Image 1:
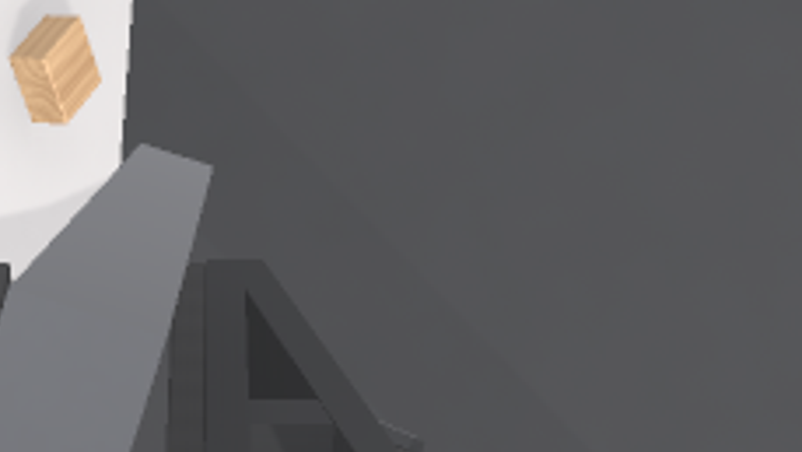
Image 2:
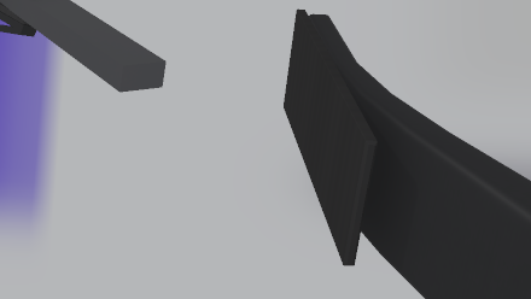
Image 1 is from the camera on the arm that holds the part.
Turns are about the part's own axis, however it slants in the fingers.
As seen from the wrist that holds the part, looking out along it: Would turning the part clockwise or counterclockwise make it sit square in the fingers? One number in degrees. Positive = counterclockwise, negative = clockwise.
18
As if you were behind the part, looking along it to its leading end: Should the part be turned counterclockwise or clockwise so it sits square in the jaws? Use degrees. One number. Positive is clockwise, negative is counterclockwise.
-18
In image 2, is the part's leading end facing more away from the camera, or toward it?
toward
